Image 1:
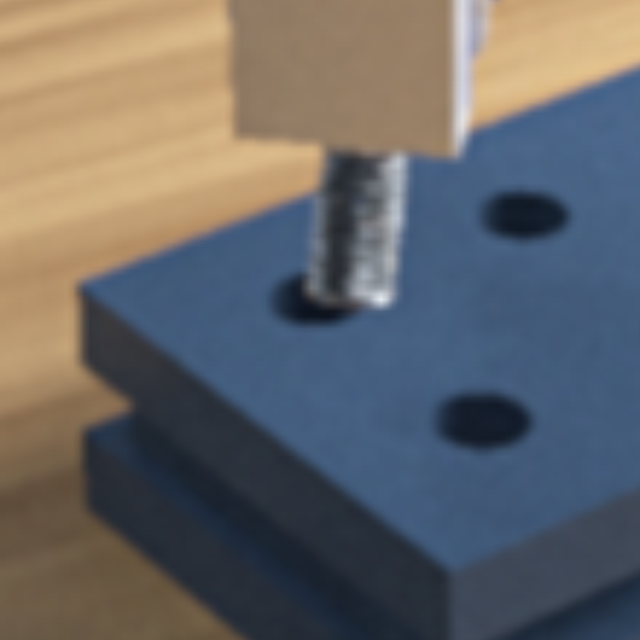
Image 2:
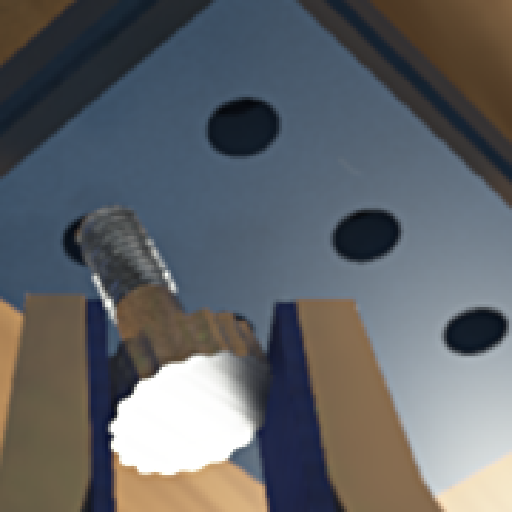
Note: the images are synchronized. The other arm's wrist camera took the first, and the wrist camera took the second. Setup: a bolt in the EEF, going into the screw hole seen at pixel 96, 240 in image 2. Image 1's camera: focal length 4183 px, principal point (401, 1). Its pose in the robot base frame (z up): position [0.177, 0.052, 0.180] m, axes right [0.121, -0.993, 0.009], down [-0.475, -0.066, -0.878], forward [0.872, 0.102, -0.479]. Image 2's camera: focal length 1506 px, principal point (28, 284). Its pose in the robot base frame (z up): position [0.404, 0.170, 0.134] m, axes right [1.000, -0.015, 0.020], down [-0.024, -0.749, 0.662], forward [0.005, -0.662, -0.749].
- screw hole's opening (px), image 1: (481, 420)
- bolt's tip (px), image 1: (349, 293)
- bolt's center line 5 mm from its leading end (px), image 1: (356, 222)
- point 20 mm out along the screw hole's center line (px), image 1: (487, 167)
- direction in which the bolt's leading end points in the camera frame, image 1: [-0.11, 0.96, 0.25]
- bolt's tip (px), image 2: (108, 228)
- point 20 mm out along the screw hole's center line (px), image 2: (108, 384)
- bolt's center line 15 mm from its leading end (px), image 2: (163, 346)
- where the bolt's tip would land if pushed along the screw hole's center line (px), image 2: (102, 167)
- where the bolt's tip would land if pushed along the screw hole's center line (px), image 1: (348, 407)
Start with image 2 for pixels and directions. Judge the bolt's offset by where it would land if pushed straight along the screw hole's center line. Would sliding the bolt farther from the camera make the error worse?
No
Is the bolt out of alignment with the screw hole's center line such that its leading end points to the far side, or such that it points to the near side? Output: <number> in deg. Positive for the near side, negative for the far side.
5
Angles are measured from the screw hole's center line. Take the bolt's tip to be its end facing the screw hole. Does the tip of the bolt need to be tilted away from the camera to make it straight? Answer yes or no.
yes
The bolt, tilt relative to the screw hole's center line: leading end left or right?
left
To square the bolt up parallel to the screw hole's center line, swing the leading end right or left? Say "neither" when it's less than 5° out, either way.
right
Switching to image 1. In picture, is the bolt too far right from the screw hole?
No
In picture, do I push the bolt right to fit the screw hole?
Yes
